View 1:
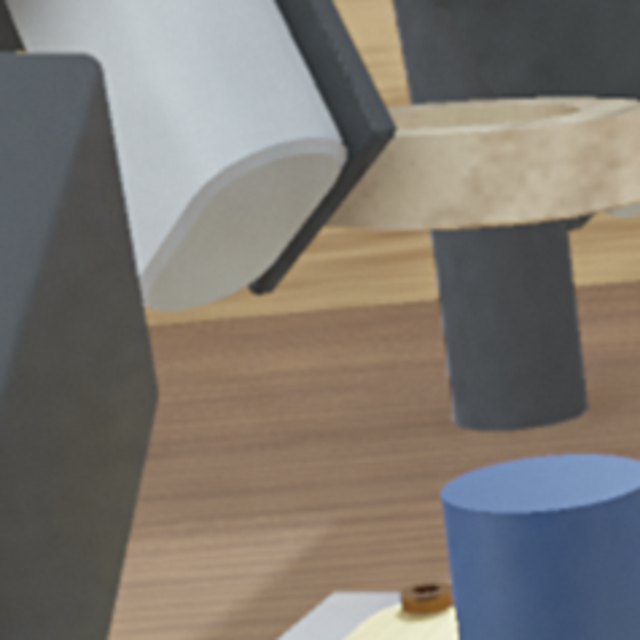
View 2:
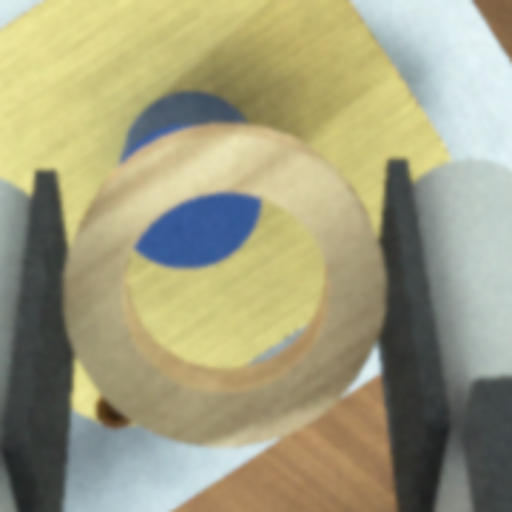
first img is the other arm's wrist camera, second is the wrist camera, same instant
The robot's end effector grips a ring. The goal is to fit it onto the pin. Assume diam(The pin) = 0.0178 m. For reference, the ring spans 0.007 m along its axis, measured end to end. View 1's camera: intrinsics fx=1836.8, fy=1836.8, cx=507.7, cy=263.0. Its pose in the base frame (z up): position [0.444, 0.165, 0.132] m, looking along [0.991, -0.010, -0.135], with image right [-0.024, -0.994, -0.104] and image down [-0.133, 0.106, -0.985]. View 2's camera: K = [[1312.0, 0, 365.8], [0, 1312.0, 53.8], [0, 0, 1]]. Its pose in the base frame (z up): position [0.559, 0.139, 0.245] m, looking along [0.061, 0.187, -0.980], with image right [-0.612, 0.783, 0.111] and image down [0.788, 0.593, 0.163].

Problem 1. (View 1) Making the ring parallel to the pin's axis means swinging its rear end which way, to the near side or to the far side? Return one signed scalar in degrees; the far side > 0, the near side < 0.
2

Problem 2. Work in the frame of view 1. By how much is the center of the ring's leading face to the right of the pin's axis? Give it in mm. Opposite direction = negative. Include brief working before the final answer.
Leading end at [464, 201], pin at [546, 481]
Gap along the axis ≈ 24.5 mm
Pushed straight on, it lands at [495, 492]
Its miss has a component of 51.3 px left
Scale that way ≈ 11.94 px/mm
Offset = 51.3 / 11.94 = 4.3 mm
So: -4.3

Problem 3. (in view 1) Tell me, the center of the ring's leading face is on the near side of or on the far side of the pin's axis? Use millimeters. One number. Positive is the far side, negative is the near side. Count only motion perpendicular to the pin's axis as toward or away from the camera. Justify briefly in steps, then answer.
View 1: leading end at [464, 201], pin at [546, 481]
View 2: leading end at [227, 273], pin at [187, 197]
Let g be the gap along the axis, d the offset away from view 1's camera, and s the offset to the right in view 1
s ≈ -4.3 mm
In view 1 it looks 23.2 mm out along the axis: 0.97 g + 0.25 d = 23.2
In view 2 it looks 7.3 mm out along the axis: 0.27 g + 0.81 d - 0.52 s = 7.3
Solving: g = 24.4 mm, d = -1.9 mm
So: -1.9

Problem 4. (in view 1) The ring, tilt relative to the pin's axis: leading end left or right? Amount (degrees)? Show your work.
Leading end at [464, 201]
10 mm back along its center line: [456, 78]
If it were straight, that would be at [450, 78]
The difference has a component of 5.7 px right
At about 12.4 px/mm, that's 5.7 / 12.4 = 0.5 mm
Its rear end leans asin(0.5 / 10) = 3° that way, so its leading end points left
So: Left, 3°

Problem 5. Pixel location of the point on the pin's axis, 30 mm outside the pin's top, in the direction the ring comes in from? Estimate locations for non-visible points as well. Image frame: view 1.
[509, 127]

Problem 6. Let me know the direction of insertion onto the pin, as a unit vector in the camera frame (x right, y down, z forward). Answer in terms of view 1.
[0.10, 0.99, 0.13]

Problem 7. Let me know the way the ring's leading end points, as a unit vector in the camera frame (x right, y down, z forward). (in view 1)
[0.06, 0.99, 0.16]

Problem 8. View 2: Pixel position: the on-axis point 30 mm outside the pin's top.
[180, 281]

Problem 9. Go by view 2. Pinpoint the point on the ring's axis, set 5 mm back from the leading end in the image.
[226, 287]

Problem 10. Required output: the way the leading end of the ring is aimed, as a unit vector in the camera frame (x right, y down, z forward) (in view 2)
[-0.09, -0.11, 0.99]

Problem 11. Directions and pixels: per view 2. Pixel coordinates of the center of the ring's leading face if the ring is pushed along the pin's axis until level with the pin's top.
[225, 206]

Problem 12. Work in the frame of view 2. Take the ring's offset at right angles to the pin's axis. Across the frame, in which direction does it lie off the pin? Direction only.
right
